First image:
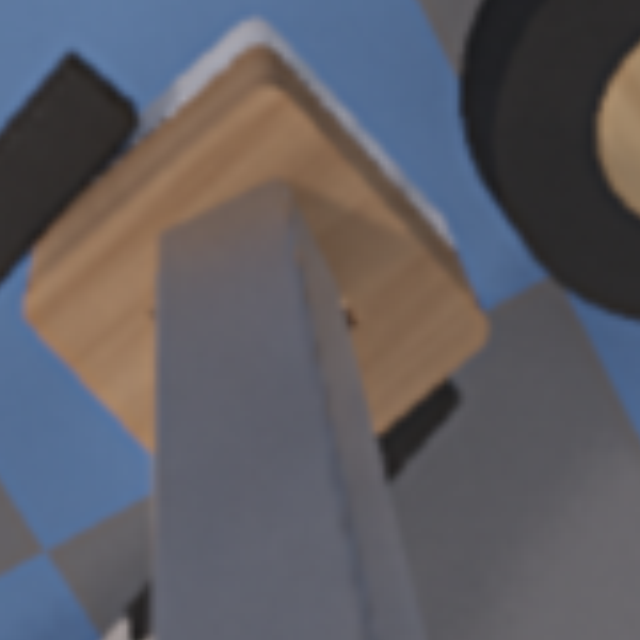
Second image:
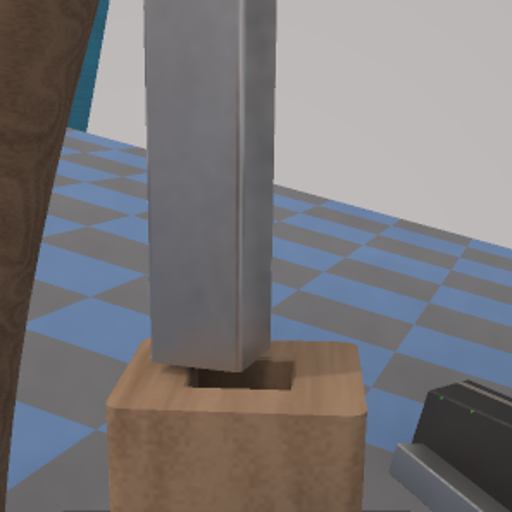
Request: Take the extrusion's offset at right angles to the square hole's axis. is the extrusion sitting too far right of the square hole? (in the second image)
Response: no
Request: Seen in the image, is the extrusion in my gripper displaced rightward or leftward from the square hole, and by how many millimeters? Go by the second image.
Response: Leftward, 3.1 mm
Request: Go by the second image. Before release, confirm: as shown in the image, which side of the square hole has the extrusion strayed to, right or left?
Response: Left
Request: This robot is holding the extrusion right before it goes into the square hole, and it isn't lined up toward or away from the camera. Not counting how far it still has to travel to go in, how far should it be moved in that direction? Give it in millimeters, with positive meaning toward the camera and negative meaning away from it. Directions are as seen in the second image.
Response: +2.5 mm
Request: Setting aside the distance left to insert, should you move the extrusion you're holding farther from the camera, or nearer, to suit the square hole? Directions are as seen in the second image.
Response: Nearer
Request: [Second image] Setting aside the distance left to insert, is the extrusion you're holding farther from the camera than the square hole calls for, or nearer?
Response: Farther
